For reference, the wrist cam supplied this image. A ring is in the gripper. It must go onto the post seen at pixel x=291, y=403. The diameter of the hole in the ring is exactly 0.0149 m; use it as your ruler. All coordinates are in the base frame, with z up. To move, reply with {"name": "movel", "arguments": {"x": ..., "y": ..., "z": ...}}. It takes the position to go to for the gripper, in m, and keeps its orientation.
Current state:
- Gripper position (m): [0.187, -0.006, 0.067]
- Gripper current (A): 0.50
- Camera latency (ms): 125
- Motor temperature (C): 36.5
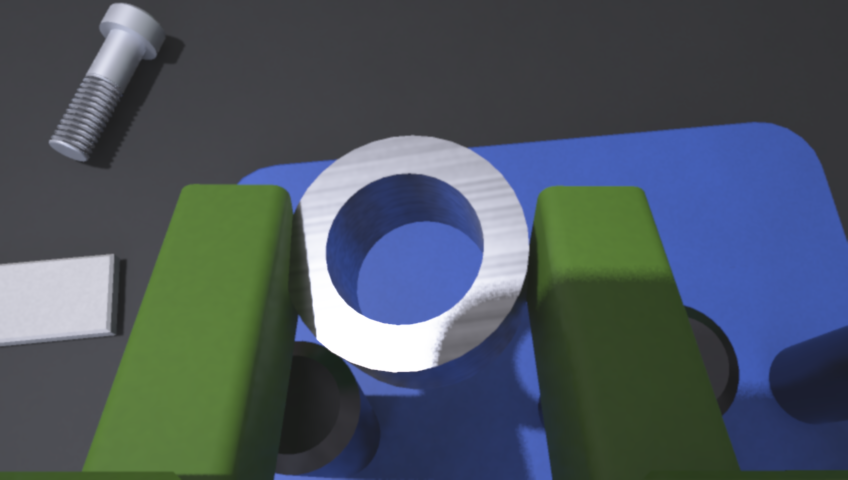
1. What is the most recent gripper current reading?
0.50 A
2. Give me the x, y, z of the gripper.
[0.187, -0.006, 0.067]
